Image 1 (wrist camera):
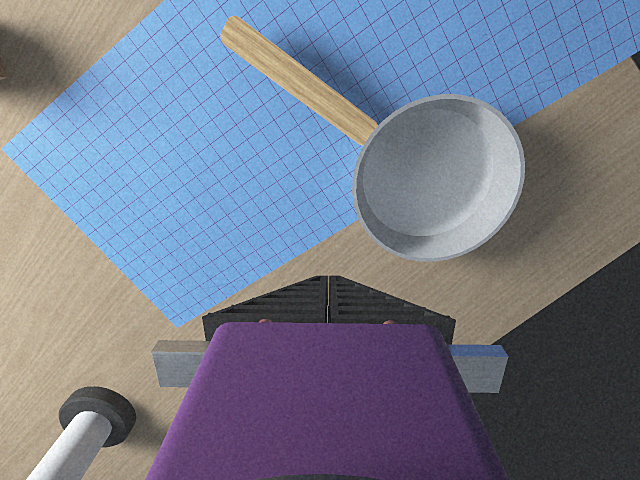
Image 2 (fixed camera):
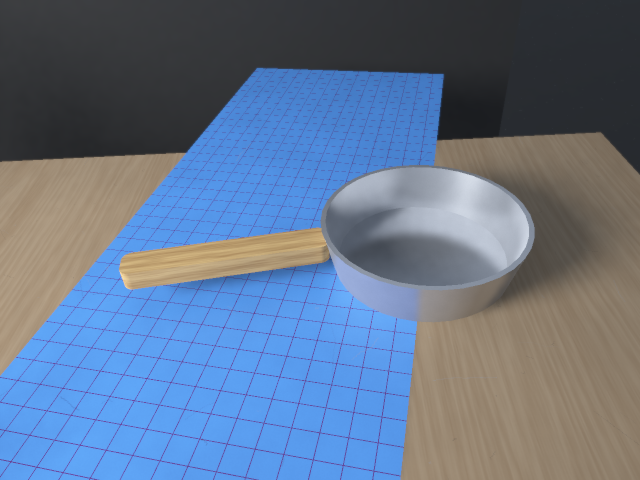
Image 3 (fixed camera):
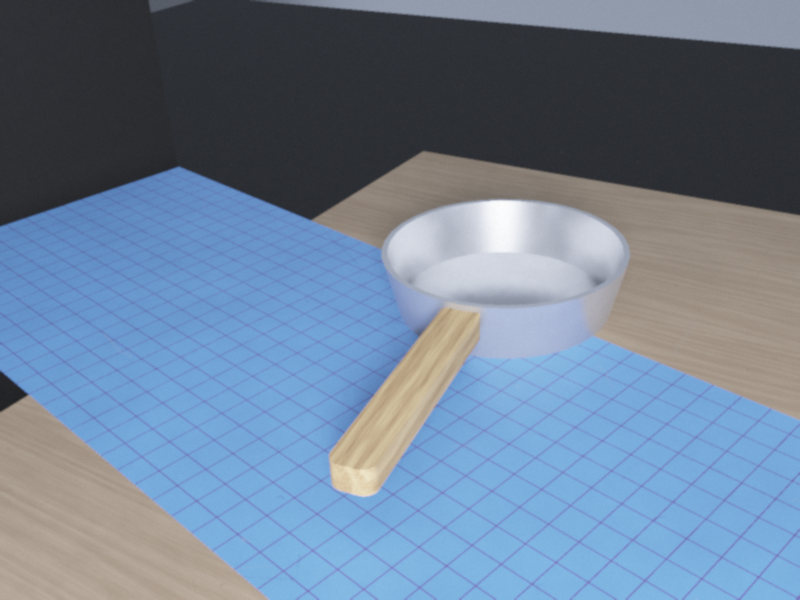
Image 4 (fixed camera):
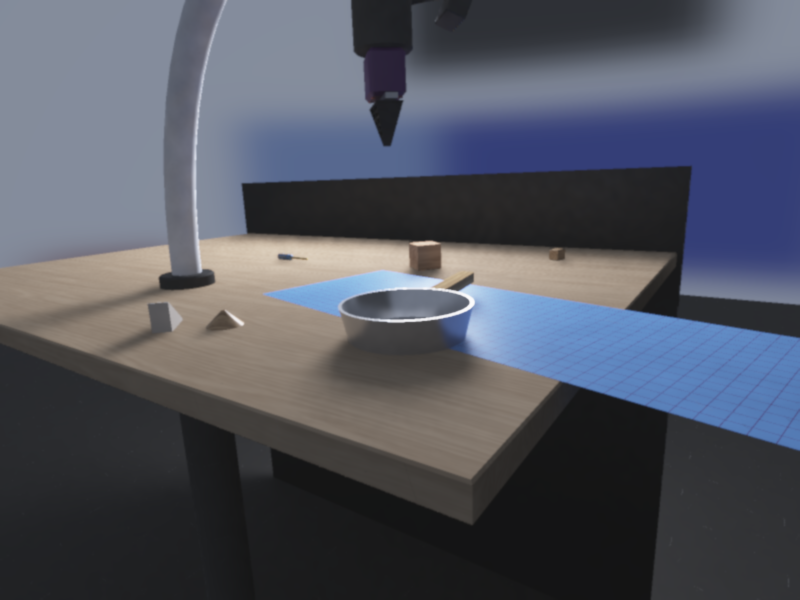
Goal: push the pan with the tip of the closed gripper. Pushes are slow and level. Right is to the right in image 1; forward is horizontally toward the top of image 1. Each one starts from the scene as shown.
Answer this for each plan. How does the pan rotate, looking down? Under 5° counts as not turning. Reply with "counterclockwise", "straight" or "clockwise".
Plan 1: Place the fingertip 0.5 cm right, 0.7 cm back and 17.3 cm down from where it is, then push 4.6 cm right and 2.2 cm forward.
clockwise
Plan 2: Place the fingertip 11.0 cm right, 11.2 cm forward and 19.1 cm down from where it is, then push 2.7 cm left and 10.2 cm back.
straight
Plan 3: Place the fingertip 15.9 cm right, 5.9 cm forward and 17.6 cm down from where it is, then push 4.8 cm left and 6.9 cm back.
clockwise
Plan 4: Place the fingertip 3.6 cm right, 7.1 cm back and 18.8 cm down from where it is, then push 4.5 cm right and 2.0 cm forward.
counterclockwise
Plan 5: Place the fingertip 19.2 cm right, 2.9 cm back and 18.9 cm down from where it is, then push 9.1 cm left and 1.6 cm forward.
clockwise
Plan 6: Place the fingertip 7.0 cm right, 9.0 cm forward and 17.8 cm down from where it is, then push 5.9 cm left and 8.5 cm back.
counterclockwise
